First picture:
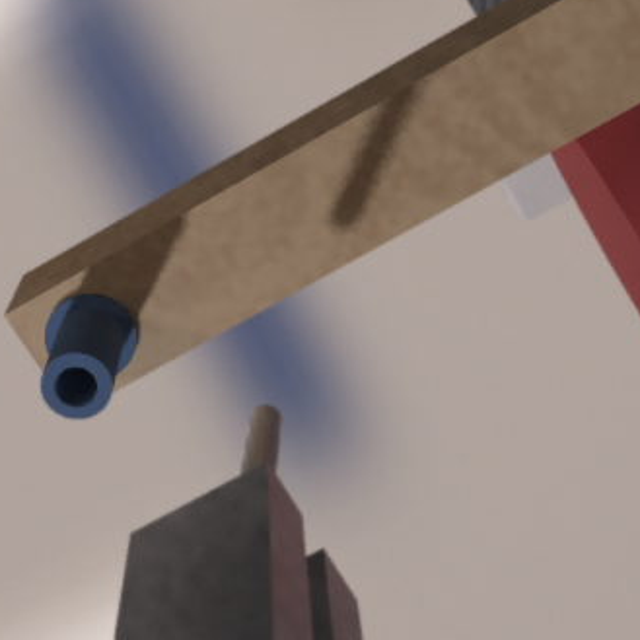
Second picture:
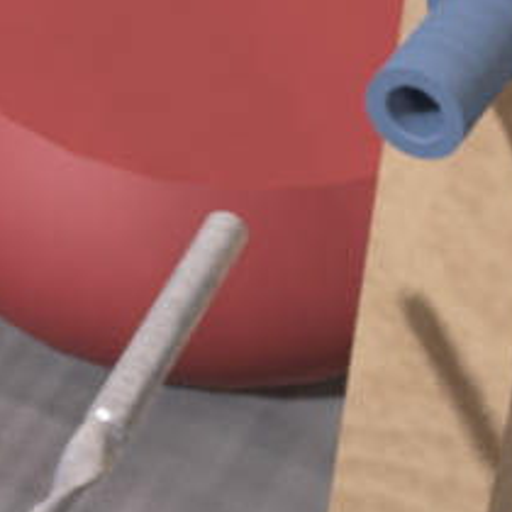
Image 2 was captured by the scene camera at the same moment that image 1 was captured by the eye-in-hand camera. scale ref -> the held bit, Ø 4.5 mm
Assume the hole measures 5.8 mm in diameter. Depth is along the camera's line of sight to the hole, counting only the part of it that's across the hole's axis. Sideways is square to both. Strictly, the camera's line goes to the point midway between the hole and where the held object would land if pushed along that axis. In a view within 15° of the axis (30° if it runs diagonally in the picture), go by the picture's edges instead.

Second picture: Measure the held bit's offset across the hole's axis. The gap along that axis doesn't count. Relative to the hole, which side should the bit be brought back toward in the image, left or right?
Right
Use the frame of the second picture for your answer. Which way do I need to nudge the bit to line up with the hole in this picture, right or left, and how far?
Right, 7 mm
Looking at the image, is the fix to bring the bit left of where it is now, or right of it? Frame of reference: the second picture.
The fix is to bring it right.
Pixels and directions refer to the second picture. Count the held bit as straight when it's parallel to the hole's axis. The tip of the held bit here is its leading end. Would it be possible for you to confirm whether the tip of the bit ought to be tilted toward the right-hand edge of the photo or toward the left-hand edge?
It ought to be tilted toward the right-hand edge.
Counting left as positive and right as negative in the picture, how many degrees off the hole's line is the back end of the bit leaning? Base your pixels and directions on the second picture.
-7°
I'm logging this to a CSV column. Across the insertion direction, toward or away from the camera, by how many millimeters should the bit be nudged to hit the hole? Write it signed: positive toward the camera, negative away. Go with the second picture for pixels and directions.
26
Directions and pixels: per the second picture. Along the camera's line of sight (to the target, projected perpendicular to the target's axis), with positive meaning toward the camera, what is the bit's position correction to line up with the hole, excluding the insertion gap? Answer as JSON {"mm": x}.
{"mm": 26}
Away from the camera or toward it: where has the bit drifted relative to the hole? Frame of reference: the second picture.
Away from it
